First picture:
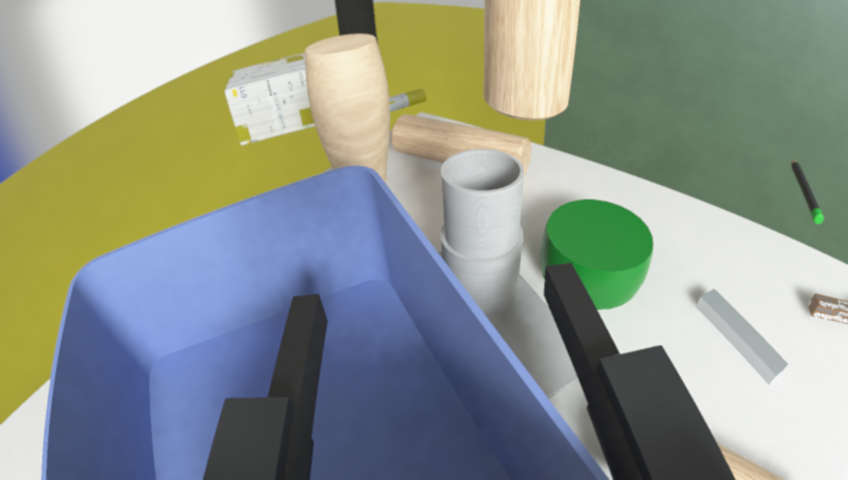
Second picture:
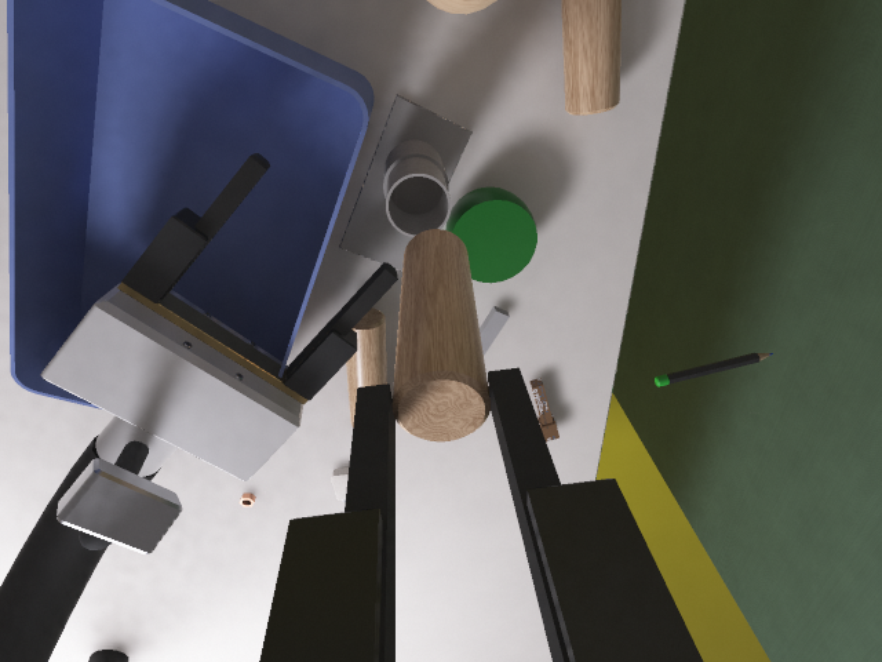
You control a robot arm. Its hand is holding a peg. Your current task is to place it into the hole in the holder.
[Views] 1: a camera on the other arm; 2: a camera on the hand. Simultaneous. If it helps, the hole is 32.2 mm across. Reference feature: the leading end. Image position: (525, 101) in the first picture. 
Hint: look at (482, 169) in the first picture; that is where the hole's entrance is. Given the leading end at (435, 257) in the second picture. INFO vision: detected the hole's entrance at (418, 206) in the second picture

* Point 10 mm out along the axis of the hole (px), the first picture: (482, 148)
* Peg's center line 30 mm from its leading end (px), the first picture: (530, 26)
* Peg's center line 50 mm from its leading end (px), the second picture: (438, 313)
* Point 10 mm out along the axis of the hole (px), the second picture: (419, 213)
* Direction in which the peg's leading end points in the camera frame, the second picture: [-0.03, -0.59, 0.81]
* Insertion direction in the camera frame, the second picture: [-0.08, -0.54, 0.84]
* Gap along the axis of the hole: 32.3 mm
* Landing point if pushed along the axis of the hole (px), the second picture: (431, 233)
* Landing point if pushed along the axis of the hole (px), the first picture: (521, 173)
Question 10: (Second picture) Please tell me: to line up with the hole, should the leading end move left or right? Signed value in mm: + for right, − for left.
-5.0
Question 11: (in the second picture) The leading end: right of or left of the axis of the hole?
Right
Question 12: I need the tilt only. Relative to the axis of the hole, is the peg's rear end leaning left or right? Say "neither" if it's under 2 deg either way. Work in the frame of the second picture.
Left
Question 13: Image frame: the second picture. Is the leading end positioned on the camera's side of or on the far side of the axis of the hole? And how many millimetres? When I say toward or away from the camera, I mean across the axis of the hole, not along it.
Far side, 16.0 mm
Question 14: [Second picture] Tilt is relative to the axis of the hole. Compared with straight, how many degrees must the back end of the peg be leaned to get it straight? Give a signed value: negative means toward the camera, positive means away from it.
-3°
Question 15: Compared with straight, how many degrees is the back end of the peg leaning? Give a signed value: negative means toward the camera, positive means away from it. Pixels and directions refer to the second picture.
+3°
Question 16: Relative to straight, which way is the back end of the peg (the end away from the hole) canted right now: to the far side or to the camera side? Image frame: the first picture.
Camera side
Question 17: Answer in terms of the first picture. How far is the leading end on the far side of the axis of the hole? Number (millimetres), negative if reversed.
-2.0
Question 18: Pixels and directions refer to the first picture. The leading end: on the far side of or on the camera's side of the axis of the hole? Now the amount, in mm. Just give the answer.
Camera's side, 2.0 mm
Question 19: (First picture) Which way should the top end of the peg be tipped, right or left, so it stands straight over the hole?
It should be tipped left.
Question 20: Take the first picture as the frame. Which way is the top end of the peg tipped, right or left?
It's tipped right.
